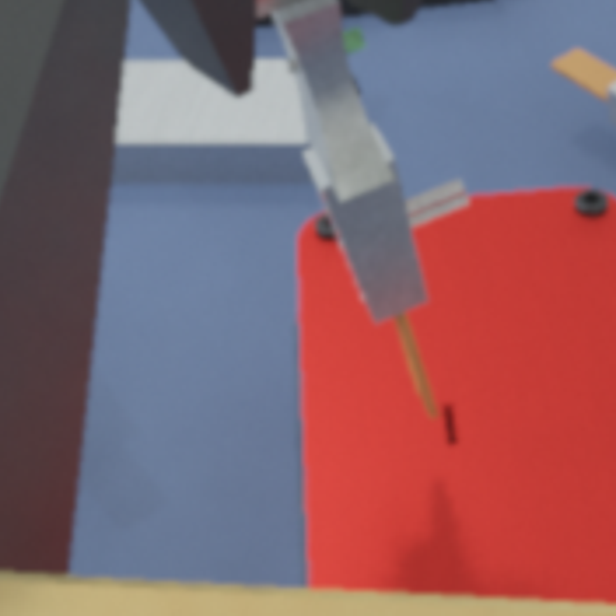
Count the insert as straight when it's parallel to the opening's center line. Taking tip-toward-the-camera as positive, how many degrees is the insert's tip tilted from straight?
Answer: 8 degrees
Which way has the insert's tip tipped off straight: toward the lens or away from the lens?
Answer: Toward the lens, by 8°.
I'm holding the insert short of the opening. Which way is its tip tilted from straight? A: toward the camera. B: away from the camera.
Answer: A
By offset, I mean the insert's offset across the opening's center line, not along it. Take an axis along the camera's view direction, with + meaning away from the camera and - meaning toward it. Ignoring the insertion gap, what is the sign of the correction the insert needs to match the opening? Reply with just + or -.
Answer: +
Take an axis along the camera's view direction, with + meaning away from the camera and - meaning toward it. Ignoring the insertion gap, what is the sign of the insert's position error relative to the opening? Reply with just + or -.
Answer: -
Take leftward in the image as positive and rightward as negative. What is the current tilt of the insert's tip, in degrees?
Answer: -14°
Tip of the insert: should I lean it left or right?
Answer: Left.
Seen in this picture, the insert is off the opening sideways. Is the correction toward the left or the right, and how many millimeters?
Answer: Toward the right, 3 mm
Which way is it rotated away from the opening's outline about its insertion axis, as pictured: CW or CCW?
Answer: CCW
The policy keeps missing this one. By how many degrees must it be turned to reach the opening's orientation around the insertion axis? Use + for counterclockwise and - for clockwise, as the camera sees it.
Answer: -12°
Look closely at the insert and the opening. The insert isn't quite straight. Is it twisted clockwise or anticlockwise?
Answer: anticlockwise
